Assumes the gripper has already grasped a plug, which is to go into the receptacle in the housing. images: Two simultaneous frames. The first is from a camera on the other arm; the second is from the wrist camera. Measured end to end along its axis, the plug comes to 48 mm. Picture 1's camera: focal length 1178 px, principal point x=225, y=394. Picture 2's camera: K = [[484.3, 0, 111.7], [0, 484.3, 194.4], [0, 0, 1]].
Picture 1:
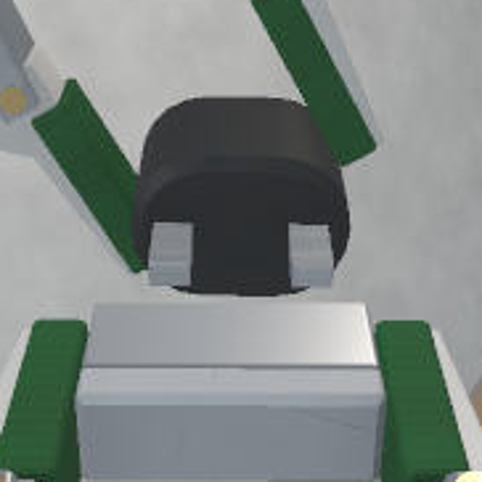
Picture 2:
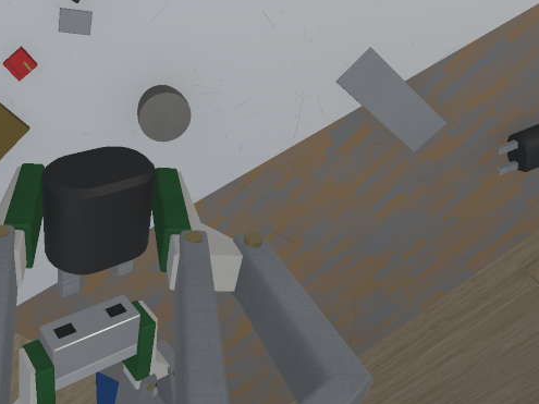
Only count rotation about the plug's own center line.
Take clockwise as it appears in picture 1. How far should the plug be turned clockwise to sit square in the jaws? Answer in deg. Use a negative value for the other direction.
-30
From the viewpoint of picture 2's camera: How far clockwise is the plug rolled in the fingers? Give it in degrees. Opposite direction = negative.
-30
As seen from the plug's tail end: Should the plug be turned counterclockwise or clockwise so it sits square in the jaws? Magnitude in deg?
clockwise, 30°
